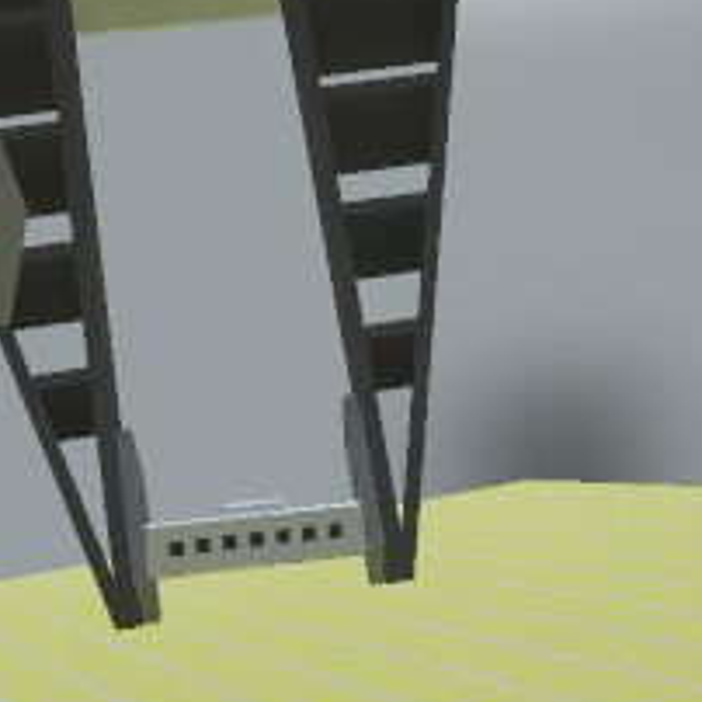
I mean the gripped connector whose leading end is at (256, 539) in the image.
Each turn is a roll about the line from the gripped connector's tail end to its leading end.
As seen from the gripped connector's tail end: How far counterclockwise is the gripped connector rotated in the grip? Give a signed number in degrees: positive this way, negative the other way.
3
